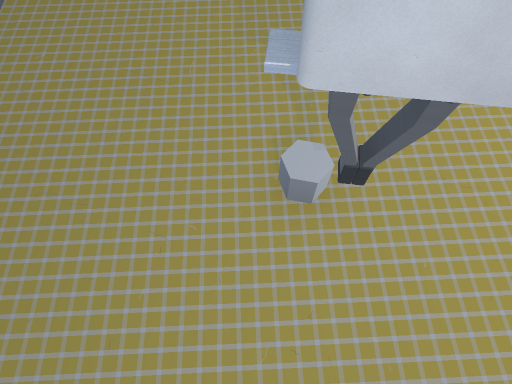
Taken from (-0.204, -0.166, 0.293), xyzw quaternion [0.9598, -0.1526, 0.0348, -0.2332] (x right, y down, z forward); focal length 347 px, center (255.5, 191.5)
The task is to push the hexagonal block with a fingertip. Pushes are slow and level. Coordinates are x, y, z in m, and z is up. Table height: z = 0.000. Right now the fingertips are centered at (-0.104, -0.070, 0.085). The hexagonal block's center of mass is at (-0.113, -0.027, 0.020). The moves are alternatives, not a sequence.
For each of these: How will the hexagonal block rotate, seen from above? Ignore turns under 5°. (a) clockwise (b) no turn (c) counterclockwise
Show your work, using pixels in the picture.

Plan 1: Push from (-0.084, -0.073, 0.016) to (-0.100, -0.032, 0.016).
Center of mass: (304, 172)
Path: (354, 209) to (318, 175)
Looking along the push, its line passes 0.010 m right of the center of mass.
Pushing on the right turns it counterclockwise.
Answer: c

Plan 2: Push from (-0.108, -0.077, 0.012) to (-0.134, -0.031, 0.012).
Center of mass: (304, 172)
Path: (330, 222) to (283, 187)
Looking along the push, its line passes 0.021 m left of the center of mass.
Pushing on the left turns it clockwise.
Answer: a

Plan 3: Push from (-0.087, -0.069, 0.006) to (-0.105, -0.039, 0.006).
Center of mass: (304, 172)
Path: (346, 211) to (315, 188)
Looking along the push, its line passes 0.001 m right of the center of mass.
That leaves almost no lever to turn it.
Answer: b
